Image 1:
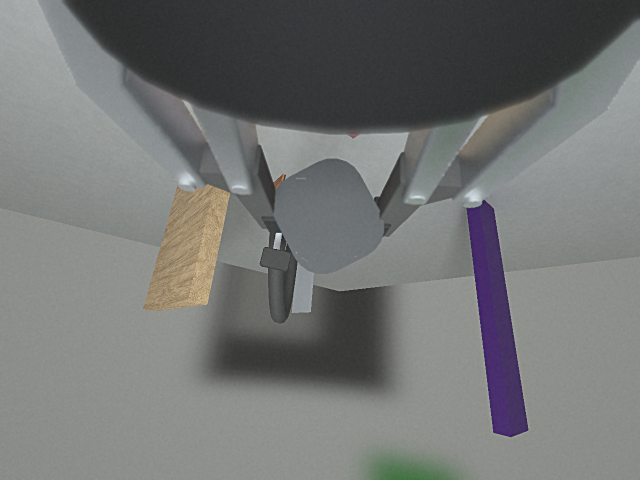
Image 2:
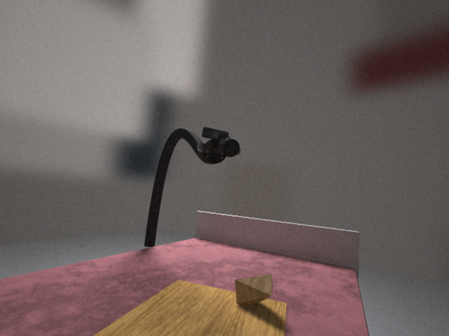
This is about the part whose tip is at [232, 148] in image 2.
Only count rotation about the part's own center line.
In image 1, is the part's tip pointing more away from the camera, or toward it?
away
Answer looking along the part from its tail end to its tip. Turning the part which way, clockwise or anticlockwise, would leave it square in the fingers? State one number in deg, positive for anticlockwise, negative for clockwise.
-31
